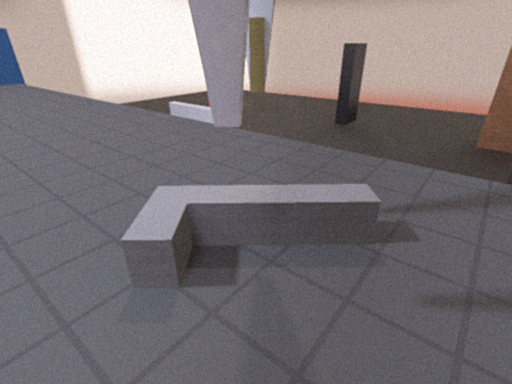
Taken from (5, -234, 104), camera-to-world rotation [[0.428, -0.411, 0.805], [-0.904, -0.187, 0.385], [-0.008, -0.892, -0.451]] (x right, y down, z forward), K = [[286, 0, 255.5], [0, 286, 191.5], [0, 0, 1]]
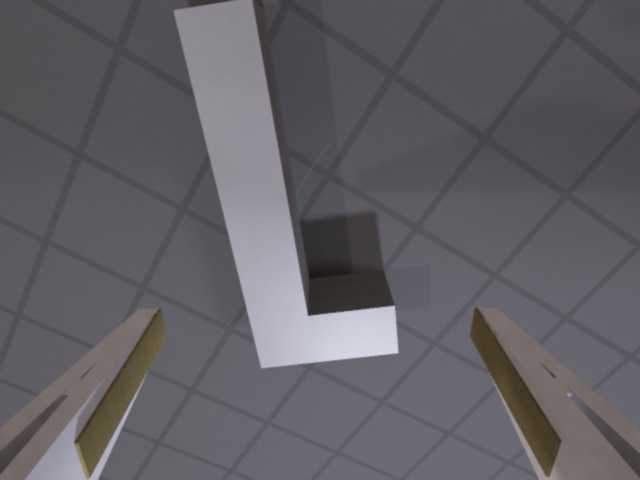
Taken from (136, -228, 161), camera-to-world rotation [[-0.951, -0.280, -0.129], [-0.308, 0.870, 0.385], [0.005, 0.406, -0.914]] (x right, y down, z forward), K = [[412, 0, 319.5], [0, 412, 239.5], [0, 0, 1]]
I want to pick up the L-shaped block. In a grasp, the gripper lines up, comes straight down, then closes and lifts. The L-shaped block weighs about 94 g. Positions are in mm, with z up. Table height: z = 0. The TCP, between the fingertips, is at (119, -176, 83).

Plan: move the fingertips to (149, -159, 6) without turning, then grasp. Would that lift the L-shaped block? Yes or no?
Yes
